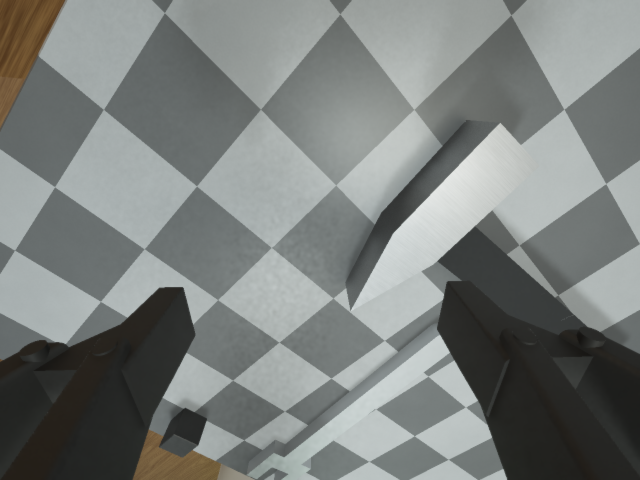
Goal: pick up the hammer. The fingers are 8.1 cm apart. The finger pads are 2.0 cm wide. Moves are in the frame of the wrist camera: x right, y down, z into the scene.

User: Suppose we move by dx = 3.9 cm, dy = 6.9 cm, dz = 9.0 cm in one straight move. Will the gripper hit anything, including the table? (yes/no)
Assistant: no
